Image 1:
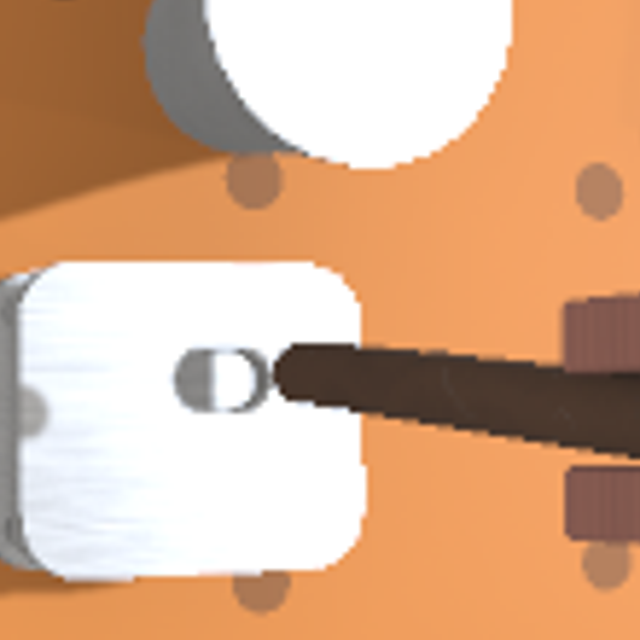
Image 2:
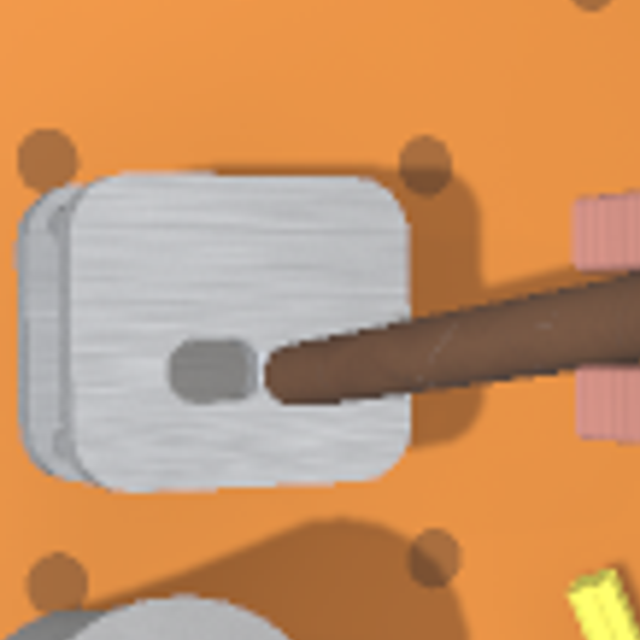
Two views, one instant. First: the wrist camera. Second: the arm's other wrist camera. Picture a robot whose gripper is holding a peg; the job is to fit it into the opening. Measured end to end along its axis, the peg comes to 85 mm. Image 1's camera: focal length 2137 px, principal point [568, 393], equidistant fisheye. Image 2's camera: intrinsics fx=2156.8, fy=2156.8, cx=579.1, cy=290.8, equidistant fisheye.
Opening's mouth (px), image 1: [223, 379]
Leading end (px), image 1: [320, 373]
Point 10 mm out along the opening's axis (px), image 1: [251, 377]
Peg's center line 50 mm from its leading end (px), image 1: [530, 400]
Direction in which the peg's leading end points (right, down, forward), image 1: [-0.51, -0.06, 0.86]
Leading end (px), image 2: [312, 374]
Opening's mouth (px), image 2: [218, 370]
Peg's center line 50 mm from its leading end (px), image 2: [517, 339]
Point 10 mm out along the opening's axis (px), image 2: [246, 371]
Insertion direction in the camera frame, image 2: [-0.51, 0.02, 0.86]
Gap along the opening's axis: 31.3 mm
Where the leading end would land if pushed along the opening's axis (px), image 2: [216, 371]
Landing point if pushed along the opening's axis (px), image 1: [224, 379]
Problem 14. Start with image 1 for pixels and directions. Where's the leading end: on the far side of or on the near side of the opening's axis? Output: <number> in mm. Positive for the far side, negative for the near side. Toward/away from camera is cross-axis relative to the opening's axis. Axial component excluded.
0.2
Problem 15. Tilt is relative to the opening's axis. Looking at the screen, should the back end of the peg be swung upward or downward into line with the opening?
upward
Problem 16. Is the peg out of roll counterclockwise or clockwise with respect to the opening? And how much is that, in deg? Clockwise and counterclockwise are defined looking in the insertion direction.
0 deg
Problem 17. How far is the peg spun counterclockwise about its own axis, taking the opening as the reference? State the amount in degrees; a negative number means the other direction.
0
